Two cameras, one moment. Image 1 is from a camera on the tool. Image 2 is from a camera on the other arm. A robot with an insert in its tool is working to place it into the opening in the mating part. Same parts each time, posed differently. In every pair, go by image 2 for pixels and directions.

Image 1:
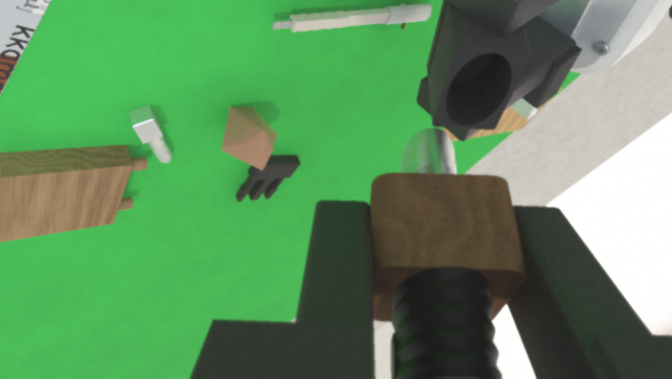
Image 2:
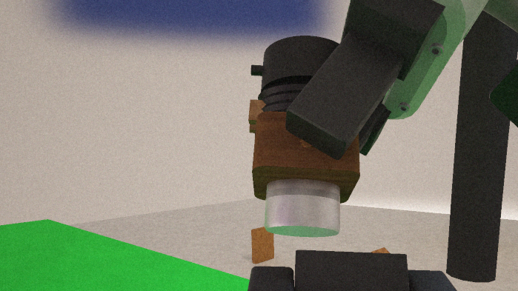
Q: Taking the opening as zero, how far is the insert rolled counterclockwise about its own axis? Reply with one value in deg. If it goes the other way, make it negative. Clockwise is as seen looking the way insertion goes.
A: 3.1

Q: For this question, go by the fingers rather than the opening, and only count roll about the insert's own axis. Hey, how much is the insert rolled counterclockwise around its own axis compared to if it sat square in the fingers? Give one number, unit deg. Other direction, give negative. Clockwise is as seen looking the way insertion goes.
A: 0.0

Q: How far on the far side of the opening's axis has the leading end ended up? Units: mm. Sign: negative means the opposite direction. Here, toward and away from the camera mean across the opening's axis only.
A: 10.2
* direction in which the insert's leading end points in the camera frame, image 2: [-0.05, 0.93, -0.37]

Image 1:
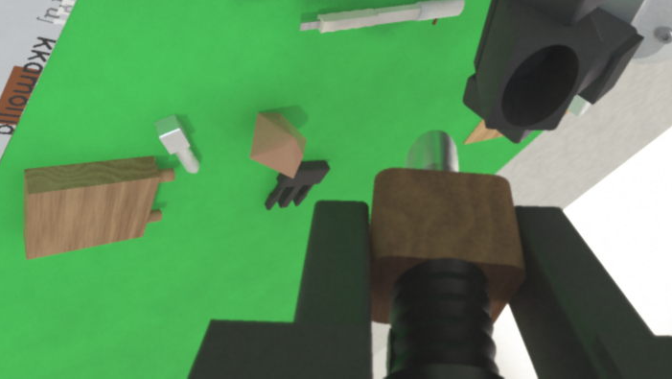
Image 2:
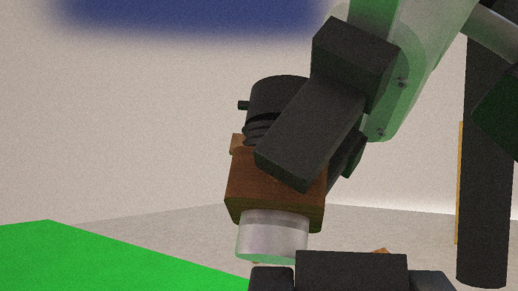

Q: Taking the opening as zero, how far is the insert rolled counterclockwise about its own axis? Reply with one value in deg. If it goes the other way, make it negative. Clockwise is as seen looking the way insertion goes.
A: -0.9

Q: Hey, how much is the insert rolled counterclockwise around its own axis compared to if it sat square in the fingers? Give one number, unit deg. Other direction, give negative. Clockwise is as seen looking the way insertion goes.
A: -1.0

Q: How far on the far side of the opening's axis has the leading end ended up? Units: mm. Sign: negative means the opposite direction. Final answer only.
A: 20.6
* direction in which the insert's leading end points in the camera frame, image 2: [-0.12, 0.91, -0.40]
